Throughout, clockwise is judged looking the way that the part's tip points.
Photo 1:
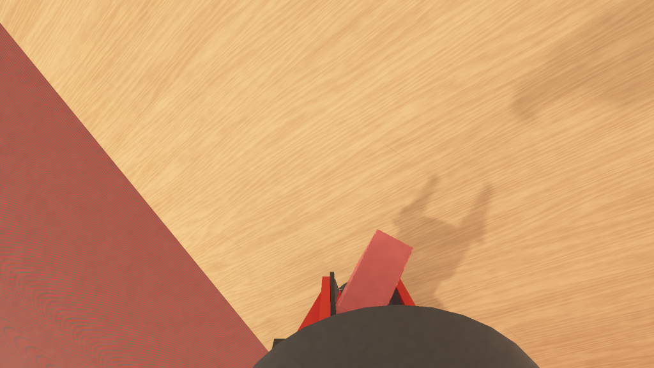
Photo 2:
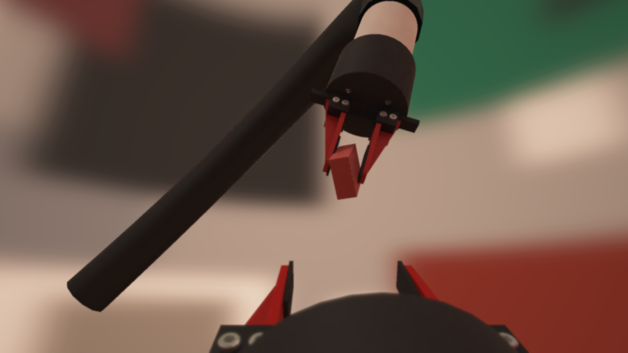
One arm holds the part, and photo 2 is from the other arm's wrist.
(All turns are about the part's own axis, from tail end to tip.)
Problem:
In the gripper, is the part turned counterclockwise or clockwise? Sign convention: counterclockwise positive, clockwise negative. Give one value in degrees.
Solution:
-29
